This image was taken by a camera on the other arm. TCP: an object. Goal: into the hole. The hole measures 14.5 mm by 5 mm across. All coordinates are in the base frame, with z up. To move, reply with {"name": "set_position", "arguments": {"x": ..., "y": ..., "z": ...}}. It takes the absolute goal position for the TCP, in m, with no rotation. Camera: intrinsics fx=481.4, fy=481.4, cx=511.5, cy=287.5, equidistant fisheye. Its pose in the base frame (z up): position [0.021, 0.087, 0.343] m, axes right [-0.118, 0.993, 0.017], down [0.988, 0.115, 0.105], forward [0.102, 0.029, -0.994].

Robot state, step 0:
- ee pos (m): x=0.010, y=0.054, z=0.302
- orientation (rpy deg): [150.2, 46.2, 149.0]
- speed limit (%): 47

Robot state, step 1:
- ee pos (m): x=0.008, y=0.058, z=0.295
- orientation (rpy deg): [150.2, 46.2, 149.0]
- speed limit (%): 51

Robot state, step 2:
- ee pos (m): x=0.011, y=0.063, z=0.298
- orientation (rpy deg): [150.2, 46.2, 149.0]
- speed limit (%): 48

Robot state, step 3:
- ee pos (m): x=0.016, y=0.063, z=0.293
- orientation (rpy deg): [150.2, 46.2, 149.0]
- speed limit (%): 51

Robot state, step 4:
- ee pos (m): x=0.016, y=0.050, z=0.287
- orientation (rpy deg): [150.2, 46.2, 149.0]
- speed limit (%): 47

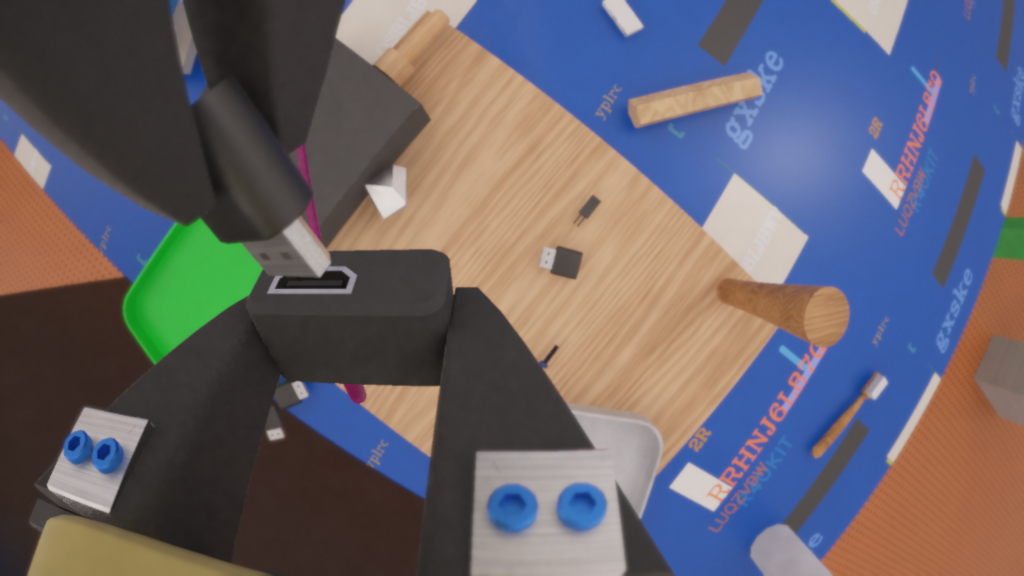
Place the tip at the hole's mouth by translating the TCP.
{"name": "set_position", "arguments": {"x": 0.020, "y": 0.045, "z": 0.269}}
